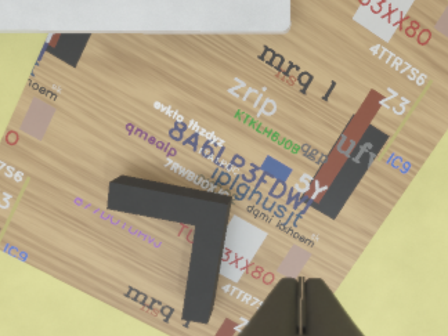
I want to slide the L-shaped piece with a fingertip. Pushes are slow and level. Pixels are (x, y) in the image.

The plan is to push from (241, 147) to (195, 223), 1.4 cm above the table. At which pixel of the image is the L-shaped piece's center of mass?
(188, 235)

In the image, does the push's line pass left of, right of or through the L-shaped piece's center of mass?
Through it

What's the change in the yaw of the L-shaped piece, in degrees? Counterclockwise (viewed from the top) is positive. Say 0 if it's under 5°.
0
